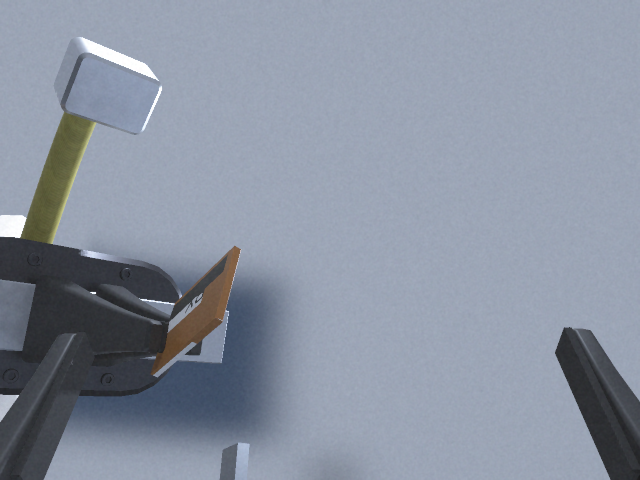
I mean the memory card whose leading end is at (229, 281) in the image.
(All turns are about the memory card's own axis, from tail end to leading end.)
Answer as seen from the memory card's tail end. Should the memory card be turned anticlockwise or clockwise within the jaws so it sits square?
clockwise
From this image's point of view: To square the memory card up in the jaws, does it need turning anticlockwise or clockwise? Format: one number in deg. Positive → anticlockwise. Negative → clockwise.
+23
